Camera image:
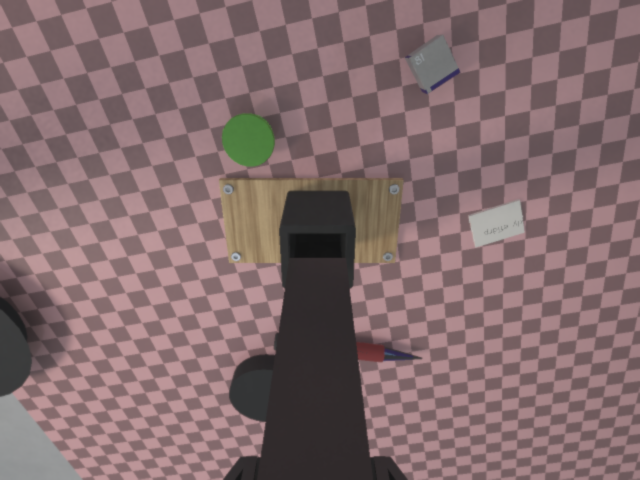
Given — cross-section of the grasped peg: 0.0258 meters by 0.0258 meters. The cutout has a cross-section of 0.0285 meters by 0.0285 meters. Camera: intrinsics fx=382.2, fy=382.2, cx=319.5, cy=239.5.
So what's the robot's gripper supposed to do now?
It's lined up and straight, so guide it straight in.
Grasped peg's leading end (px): (317, 281)
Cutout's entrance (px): (317, 258)
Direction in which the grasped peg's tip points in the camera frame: [0.00, -0.45, 0.89]
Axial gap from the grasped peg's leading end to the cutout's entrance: 21 mm
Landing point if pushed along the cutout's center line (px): (317, 259)
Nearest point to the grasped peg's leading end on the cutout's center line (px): (317, 281)
